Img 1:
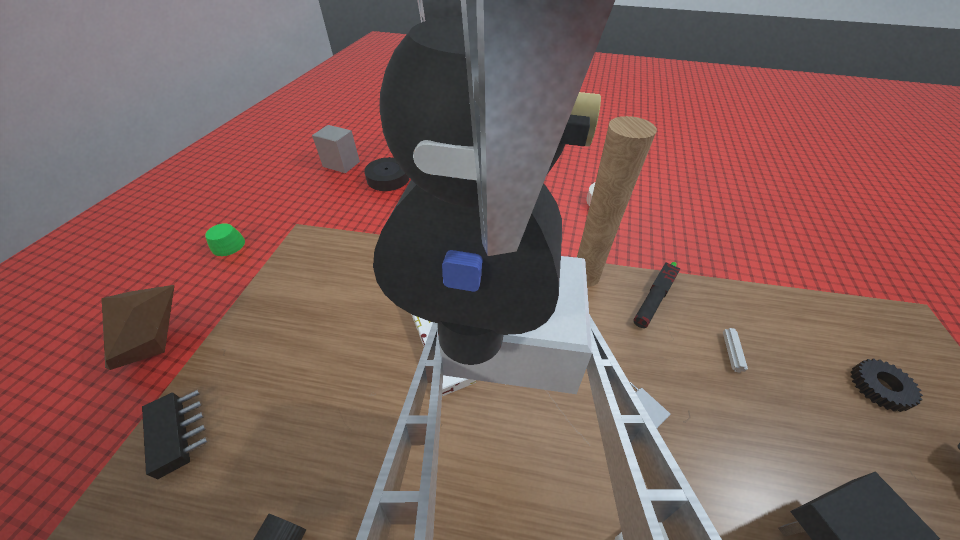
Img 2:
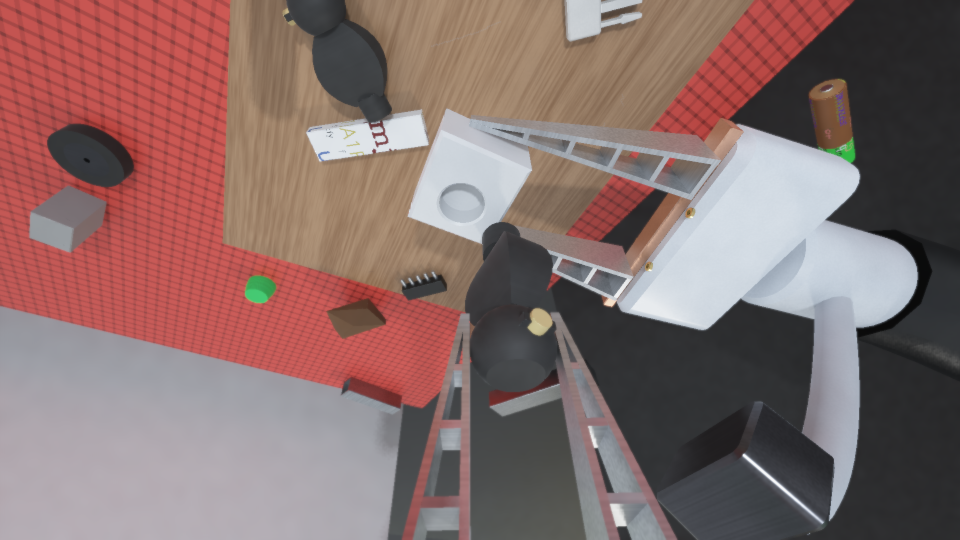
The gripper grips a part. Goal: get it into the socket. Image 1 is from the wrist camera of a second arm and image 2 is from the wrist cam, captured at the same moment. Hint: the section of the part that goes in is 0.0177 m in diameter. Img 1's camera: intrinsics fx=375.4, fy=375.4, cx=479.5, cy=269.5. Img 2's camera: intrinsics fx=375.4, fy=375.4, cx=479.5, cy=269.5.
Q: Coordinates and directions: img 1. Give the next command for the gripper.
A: Tilt the part's rear end 2 deg away from the viewer, pivoting on its tip. Move the part 9.2 mm to the right and 21.8 mm away from the viewer. Then guide it straight in.
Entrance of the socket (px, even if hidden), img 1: [503, 287]
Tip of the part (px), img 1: [470, 337]
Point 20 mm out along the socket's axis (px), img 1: [507, 239]
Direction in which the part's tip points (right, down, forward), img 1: [-0.03, 0.69, 0.72]
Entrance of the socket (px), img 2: [461, 205]
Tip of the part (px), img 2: [501, 237]
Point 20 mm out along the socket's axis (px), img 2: [458, 232]
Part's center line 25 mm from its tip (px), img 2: [504, 273]
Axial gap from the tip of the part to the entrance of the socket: 2.1 mm
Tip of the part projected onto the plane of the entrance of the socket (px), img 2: [501, 234]
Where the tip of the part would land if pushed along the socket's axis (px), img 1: [470, 342]
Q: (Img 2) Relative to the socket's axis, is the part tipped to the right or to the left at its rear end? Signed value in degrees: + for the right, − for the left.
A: +2
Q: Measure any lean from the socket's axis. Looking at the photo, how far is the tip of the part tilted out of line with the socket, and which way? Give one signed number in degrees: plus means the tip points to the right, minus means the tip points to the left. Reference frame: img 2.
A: -2°
